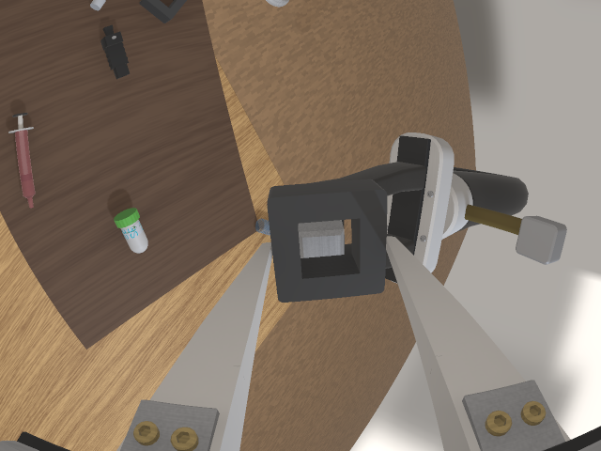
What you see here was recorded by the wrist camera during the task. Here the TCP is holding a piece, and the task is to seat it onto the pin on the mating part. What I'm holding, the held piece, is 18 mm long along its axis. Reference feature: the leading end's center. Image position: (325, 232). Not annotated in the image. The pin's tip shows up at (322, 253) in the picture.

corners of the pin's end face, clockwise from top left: (302, 237), (340, 235), (340, 267), (304, 269)
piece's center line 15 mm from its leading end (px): (329, 246)
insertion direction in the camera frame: [0.01, -0.41, 0.91]
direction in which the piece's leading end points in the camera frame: [-0.04, -0.34, 0.94]
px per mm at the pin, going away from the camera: 1.8
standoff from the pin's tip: 10.5 mm
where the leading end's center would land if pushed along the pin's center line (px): (323, 222)
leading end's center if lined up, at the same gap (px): (323, 264)
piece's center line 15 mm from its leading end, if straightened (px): (327, 248)

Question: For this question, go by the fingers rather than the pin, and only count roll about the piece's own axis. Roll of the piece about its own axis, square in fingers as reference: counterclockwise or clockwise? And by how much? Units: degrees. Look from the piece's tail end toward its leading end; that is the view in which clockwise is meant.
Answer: 0°

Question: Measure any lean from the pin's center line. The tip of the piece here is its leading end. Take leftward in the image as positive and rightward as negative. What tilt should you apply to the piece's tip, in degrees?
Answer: -3°

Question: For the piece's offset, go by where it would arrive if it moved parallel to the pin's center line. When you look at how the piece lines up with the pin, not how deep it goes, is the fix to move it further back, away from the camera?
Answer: Yes

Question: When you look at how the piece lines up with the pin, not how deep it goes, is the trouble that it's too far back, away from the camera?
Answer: No
